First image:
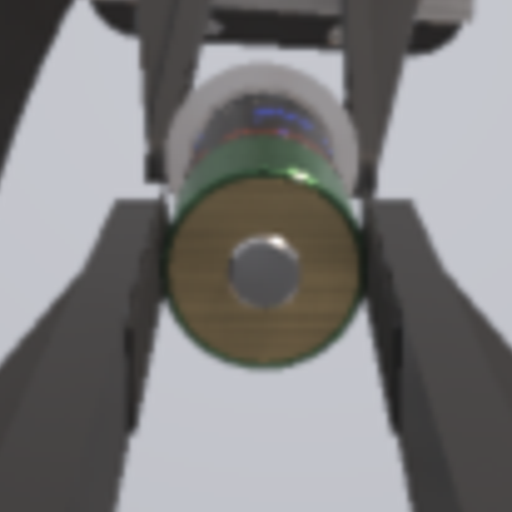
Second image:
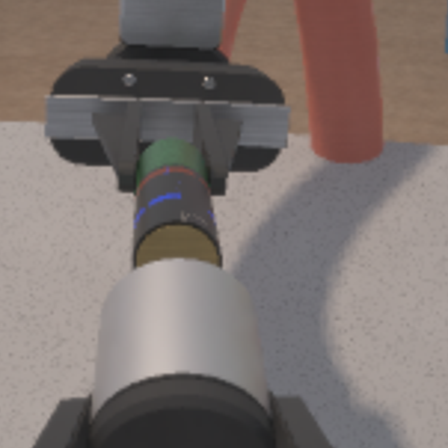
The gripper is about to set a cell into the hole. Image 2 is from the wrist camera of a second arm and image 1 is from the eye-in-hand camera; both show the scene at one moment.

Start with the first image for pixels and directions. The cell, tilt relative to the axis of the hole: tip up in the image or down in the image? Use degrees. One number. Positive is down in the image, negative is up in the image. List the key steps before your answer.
Tip at (261, 169)
50 mm back along its center line: (263, 233)
If it were straight, that would be at (260, 165)
The difference has a component of 68.6 px down in the image
At about 8.79 px/mm, that's 68.6 / 8.79 = 7.8 mm
Its tail end leans asin(7.8 / 50) = 9° that way, so its tip points up in the image
Answer: -9
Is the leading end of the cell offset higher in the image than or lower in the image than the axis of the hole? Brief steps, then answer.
Tip at (261, 169), hole at (262, 158)
Gap along the axis ≈ 26.4 mm
Pushed straight in, it lands at (261, 170)
Its miss has a component of 11.8 px down in the image
Scale that way ≈ 6.01 px/mm
Offset = 11.8 / 6.01 = 2.0 mm
Answer: lower
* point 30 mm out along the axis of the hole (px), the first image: (262, 155)
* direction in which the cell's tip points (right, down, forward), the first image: [-0.03, -0.04, 1.00]
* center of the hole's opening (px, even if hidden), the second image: (178, 325)
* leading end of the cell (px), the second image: (177, 263)
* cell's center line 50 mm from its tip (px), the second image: (172, 192)
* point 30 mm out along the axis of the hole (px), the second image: (176, 247)
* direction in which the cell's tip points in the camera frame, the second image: [0.06, 0.43, -0.90]
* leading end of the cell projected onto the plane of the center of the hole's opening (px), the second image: (178, 333)
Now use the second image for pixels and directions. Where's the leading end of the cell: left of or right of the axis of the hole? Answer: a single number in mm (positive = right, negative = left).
0.0
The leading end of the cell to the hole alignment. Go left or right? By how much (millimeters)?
0.0 mm
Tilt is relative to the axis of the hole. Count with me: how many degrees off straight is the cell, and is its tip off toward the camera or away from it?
9 degrees, toward the camera.
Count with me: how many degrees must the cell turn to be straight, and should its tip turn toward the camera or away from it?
9 degrees, away from the camera.
